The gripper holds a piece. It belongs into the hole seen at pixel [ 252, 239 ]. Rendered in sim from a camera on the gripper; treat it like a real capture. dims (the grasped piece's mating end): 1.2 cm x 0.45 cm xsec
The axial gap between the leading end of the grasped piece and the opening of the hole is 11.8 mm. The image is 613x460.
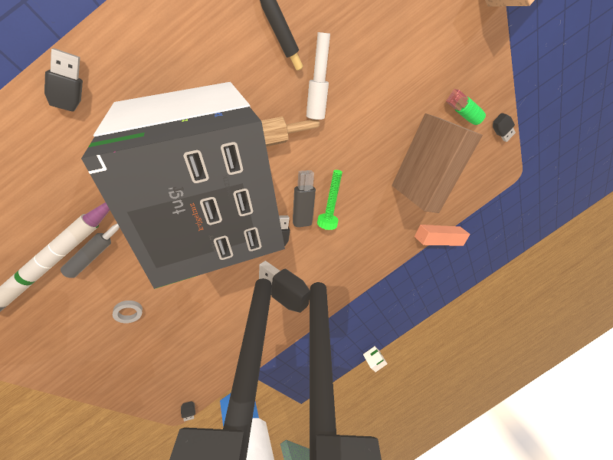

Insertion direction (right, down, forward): [-0.34, -0.53, 0.78]
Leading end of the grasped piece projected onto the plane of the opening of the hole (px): [257, 257]
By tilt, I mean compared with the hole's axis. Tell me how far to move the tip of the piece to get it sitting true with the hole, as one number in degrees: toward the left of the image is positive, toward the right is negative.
-29°
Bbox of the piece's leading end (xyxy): [258, 260, 265, 280]
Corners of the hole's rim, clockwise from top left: [245, 231], [255, 228], [259, 247], [250, 249]
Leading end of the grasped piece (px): [261, 270]
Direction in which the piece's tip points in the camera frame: [-0.77, -0.43, 0.47]
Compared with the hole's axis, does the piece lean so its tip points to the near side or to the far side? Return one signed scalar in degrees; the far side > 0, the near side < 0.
-12
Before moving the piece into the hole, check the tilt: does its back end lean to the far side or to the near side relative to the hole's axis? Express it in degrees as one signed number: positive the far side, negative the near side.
+12
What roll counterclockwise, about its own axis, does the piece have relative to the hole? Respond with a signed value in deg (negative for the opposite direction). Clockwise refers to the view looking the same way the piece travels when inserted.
-11
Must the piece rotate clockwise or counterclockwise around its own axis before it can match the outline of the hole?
Counterclockwise
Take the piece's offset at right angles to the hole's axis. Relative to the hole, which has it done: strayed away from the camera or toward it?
away
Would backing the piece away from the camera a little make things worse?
Yes
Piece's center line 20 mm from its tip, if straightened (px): [271, 297]
